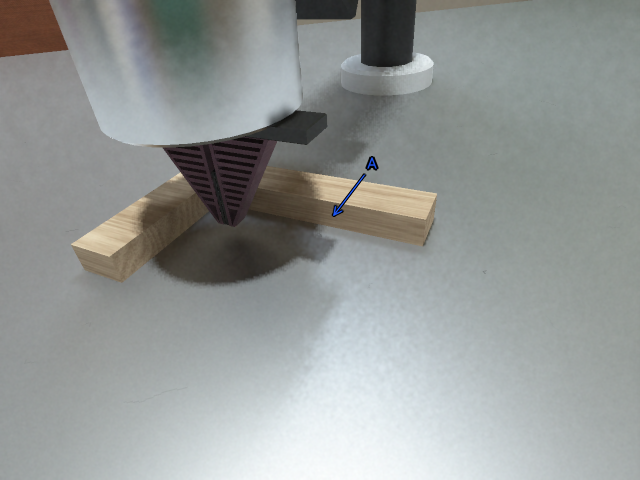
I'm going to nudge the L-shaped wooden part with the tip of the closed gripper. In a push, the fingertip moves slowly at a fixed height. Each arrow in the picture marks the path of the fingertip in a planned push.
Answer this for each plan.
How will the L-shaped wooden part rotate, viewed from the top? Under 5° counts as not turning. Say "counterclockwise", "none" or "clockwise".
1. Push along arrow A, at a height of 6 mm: clockwise
